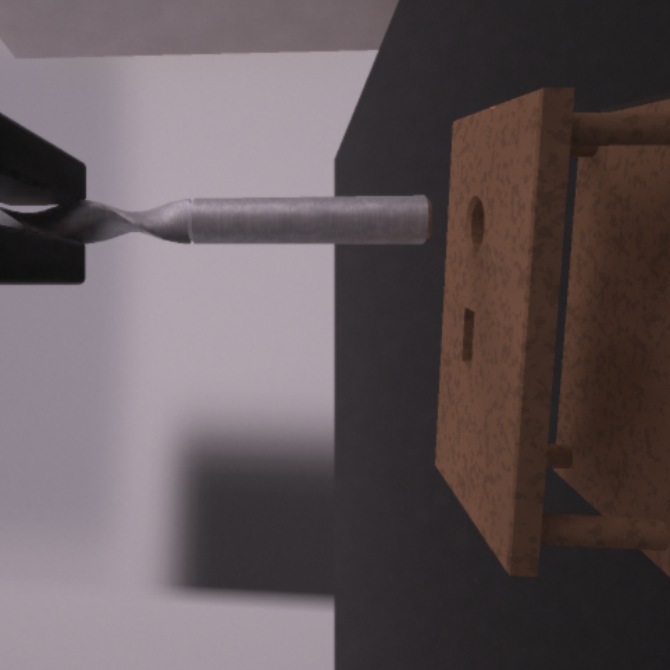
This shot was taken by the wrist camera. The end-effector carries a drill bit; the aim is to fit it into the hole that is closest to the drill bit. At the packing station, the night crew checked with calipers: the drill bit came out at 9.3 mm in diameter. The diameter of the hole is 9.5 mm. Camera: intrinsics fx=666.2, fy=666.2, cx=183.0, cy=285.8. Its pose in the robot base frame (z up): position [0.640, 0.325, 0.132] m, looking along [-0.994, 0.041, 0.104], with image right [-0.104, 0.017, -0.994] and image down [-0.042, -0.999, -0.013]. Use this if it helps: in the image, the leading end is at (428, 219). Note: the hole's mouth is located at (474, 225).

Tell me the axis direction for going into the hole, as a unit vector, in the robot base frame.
[0.00, 0.00, -1.00]
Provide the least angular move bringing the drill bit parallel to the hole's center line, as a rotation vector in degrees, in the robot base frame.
[0, 3, 0]
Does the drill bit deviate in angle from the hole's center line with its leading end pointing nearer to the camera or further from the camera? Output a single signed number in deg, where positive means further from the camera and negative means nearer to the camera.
-3
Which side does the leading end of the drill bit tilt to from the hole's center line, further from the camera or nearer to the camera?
nearer
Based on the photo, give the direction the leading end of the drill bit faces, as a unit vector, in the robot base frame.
[0.05, 0.00, -1.00]
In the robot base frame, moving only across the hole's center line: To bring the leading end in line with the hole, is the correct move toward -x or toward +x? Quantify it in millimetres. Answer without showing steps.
1.6 mm +x
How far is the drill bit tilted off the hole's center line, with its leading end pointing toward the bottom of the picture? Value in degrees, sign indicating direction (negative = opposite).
-1
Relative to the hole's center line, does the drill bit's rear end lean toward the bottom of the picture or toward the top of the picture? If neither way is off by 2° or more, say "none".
none
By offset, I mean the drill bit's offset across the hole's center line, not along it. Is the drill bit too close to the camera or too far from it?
Too far
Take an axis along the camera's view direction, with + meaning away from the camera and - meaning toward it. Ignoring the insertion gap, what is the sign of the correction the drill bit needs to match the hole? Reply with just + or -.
-
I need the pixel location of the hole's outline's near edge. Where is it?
(482, 225)
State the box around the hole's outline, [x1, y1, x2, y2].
[466, 200, 483, 250]
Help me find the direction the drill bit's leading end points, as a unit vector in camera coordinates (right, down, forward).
[0.99, 0.01, -0.15]
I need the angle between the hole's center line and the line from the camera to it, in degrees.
73
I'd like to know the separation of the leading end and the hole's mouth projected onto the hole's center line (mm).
8.0
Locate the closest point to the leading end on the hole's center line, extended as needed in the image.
(430, 225)
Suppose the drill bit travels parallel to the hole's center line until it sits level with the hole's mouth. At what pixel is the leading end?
(471, 219)
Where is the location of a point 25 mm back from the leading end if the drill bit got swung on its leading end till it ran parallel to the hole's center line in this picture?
(297, 219)
